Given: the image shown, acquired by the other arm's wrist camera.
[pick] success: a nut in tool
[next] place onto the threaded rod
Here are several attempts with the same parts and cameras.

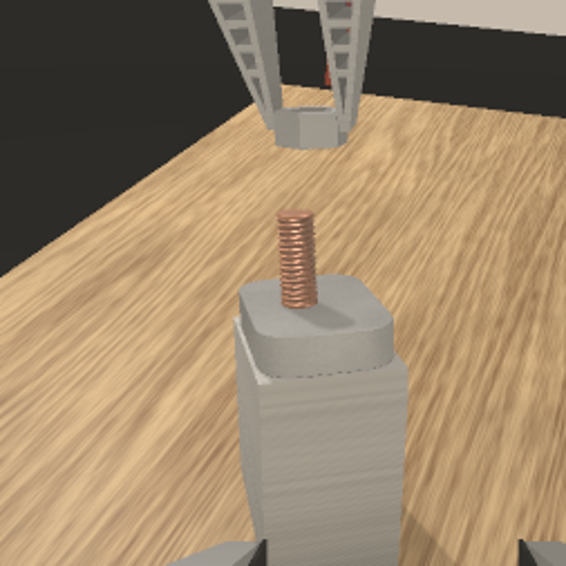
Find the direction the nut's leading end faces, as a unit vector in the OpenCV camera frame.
[0.01, 0.95, 0.31]
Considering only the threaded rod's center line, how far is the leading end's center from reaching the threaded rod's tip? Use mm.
20.7 mm

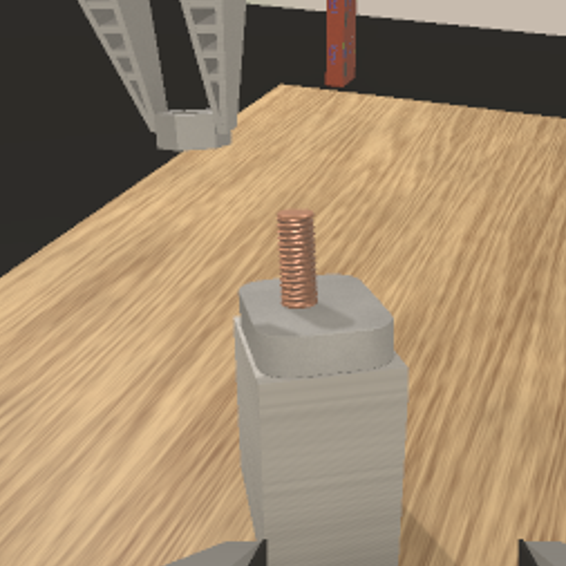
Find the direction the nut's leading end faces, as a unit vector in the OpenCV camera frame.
[0.03, 0.96, 0.29]
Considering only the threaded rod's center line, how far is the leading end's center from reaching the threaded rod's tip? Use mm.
20.0 mm

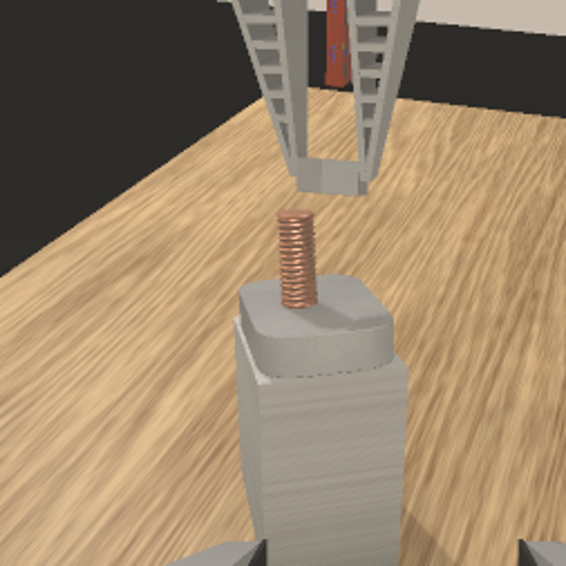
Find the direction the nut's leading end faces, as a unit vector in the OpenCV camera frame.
[-0.07, 0.99, 0.14]
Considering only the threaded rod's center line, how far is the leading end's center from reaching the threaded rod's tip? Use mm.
5.7 mm

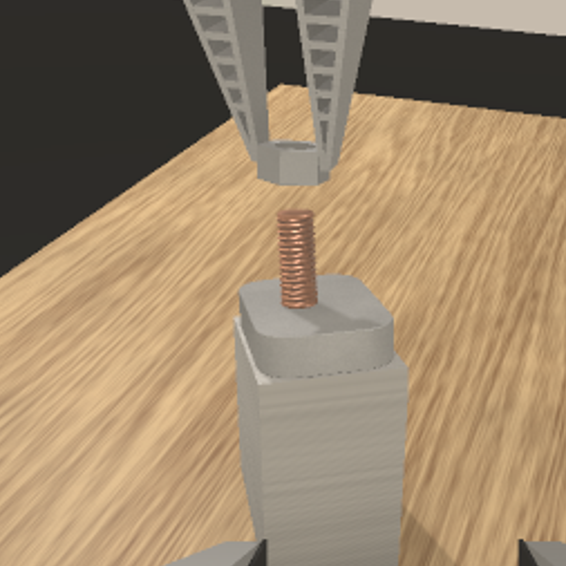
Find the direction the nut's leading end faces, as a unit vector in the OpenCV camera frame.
[-0.06, 0.94, 0.33]
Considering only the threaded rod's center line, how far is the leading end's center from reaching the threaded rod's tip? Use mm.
10.1 mm

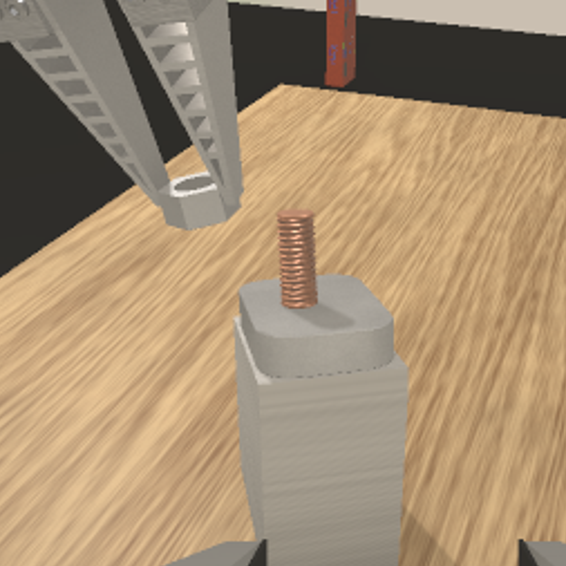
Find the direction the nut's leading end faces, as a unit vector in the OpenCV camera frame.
[0.15, 0.88, 0.44]
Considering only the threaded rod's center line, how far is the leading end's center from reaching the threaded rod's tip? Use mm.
2.1 mm
